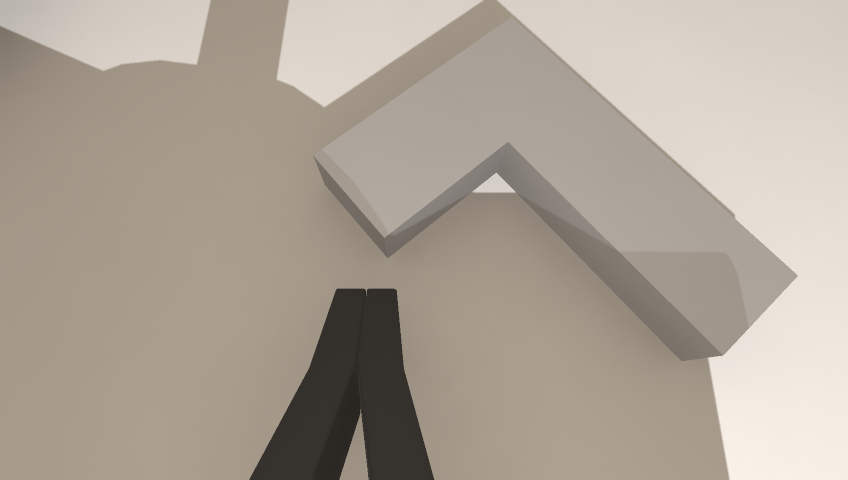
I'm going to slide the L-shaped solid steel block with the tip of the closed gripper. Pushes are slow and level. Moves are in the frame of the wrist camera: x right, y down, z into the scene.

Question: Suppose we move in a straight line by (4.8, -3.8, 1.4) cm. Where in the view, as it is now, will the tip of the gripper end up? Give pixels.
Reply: (561, 157)

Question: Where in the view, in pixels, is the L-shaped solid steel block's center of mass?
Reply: (539, 176)

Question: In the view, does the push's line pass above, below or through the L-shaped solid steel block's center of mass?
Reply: Through it

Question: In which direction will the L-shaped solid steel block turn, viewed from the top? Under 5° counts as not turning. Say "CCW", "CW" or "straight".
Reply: straight
